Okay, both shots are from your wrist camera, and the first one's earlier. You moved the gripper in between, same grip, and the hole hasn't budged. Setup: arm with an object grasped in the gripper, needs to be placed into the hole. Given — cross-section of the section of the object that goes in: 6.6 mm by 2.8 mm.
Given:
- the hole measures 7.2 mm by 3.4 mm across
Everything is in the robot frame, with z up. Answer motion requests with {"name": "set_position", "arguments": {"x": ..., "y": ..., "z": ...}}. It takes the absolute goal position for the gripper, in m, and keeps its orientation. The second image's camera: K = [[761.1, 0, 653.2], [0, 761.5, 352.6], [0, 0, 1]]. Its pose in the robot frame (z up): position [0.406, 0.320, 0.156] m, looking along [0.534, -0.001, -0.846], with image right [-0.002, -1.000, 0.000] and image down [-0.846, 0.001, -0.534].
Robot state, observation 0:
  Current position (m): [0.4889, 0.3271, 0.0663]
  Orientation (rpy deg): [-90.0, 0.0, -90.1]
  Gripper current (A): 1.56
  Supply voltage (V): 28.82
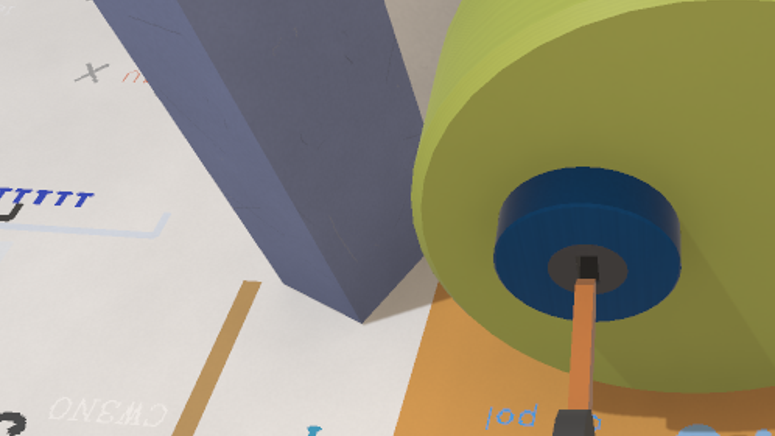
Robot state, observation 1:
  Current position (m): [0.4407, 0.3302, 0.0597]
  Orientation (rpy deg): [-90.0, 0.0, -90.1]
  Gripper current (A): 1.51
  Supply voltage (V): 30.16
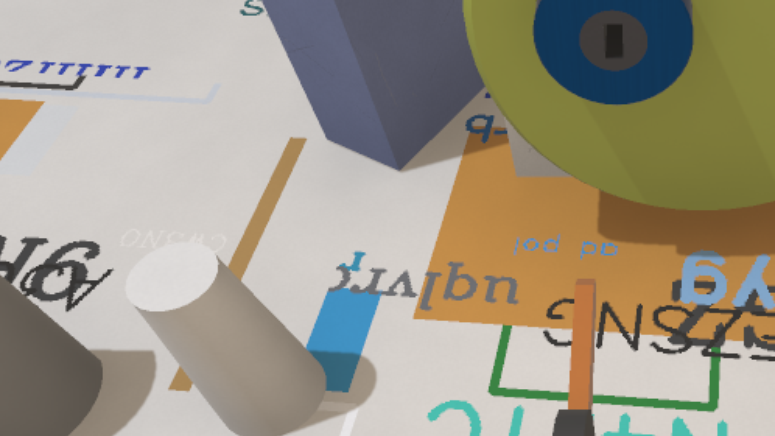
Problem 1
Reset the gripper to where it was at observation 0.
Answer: {"name": "set_position", "arguments": {"x": 0.4889, "y": 0.3271, "z": 0.0663}}

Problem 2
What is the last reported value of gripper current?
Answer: 1.51 A
